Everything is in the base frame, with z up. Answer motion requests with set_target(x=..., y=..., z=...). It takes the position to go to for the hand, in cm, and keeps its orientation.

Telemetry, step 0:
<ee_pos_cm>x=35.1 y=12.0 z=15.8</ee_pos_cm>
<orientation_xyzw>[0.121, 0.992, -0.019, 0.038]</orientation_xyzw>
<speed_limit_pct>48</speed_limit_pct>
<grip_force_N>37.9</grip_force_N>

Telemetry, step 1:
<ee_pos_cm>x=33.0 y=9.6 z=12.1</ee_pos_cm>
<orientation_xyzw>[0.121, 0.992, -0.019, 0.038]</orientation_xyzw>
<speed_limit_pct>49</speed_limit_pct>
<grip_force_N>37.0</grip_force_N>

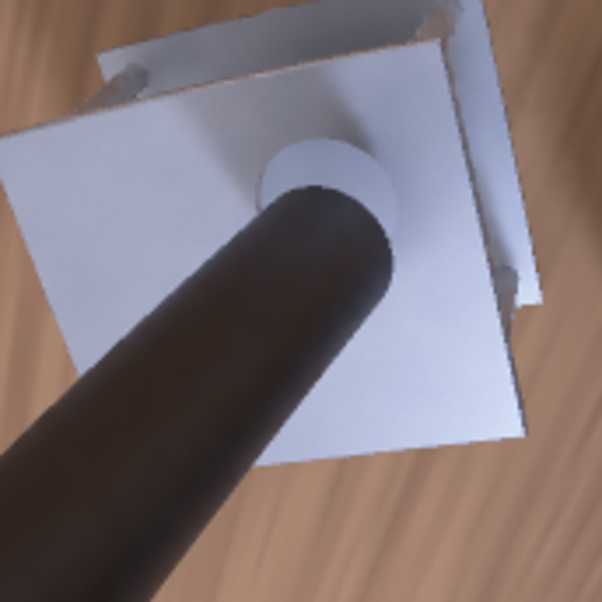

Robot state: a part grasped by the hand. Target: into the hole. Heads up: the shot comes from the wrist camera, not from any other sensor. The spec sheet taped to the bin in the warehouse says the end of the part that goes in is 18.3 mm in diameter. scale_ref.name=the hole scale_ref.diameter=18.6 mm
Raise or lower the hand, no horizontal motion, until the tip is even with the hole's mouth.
set_target(x=33.0, y=9.6, z=11.5)
